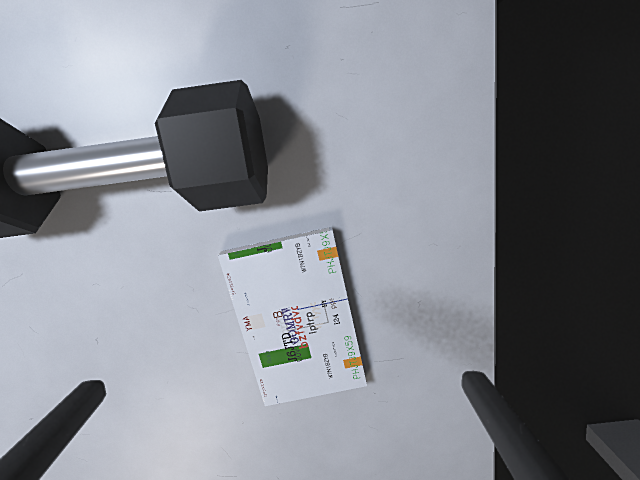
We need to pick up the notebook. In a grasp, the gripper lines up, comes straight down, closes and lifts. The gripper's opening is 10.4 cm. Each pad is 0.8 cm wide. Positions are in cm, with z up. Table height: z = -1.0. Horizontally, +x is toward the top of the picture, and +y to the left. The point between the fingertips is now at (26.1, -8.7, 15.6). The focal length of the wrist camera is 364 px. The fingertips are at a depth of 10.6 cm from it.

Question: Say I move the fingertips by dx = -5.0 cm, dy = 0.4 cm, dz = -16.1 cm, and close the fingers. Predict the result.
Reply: It's held firmly, and lifts cleanly.
